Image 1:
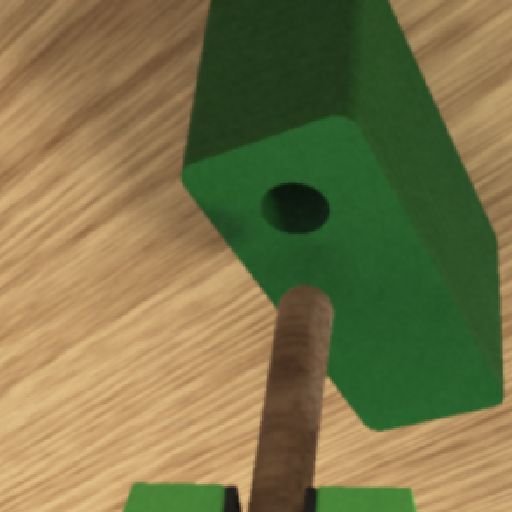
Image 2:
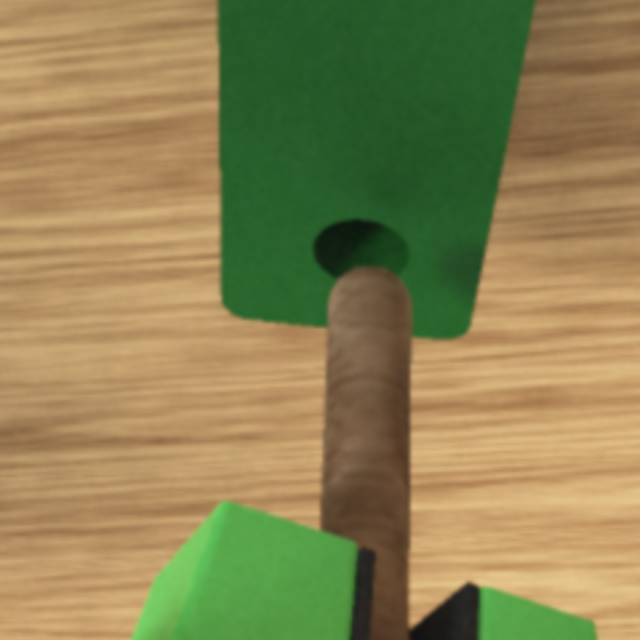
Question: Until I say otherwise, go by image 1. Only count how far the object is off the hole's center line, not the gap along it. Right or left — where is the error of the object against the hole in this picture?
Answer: Right
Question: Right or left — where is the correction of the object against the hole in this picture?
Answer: Left
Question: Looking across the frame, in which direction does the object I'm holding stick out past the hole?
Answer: To the right.
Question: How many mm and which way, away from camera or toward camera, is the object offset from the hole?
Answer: 5.6 mm away from the camera.
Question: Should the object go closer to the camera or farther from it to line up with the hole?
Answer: Closer
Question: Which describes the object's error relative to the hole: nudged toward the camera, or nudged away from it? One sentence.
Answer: It's nudged away from the camera.
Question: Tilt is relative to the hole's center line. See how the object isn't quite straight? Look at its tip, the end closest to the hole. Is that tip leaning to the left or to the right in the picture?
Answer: Right
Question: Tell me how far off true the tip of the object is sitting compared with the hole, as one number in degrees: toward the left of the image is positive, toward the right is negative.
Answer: -3°
